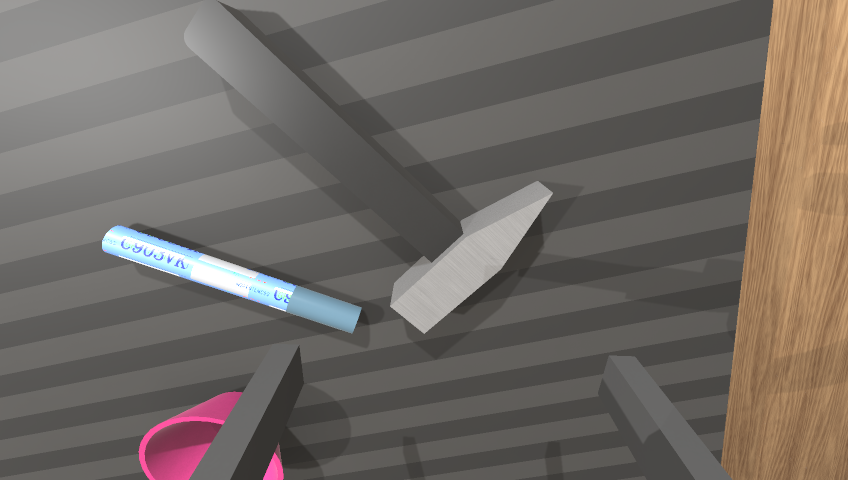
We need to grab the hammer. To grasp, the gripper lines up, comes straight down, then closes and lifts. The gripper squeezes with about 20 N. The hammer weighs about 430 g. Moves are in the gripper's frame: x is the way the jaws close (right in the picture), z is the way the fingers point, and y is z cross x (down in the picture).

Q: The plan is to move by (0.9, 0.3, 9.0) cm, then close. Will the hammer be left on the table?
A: No.

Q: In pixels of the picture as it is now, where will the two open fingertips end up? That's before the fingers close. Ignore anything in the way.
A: (372, 252) and (541, 258)
